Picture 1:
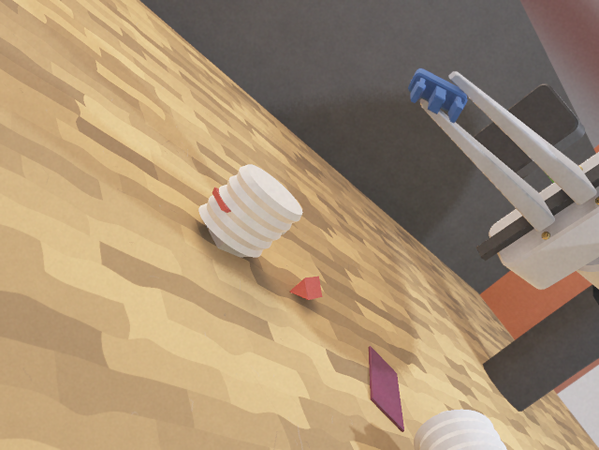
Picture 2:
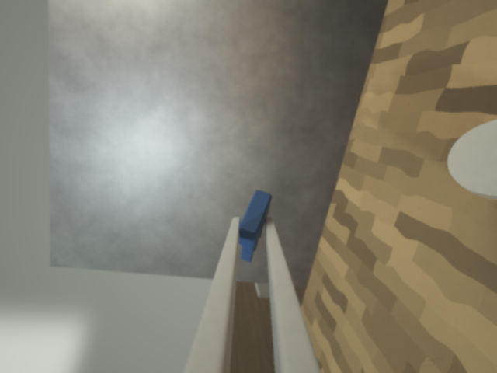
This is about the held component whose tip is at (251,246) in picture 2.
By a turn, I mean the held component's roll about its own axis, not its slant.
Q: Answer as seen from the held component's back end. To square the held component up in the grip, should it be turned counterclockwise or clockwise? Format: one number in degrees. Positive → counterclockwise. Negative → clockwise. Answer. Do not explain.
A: 20
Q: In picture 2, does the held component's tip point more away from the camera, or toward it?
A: away
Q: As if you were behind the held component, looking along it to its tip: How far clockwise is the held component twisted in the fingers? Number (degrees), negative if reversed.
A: 20
